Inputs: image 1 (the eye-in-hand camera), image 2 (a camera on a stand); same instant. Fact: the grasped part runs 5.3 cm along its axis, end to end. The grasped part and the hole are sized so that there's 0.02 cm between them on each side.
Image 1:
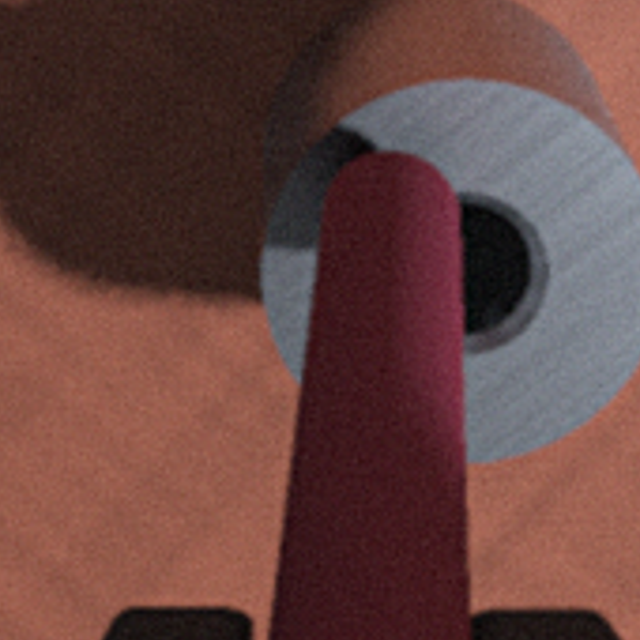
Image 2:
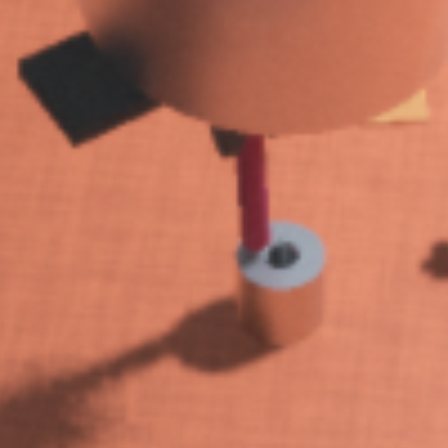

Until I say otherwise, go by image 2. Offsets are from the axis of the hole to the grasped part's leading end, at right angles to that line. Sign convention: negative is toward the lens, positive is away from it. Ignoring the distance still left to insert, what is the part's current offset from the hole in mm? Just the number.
1.3

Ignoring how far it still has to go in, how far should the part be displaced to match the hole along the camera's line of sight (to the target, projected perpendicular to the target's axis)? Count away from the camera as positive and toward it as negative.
-1.3 mm

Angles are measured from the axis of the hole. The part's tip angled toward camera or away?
away

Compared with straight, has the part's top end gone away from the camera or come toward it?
Toward

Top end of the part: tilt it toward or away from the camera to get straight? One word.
away

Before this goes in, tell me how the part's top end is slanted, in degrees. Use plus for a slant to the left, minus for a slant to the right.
+2°

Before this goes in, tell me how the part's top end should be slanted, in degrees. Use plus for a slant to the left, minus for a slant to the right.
-2°

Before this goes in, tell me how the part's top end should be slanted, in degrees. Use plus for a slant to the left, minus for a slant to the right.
-2°

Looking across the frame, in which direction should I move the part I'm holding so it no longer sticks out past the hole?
To the right.

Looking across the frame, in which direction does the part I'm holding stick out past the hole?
To the left.

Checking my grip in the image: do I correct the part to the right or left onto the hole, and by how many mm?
Right, 5.7 mm
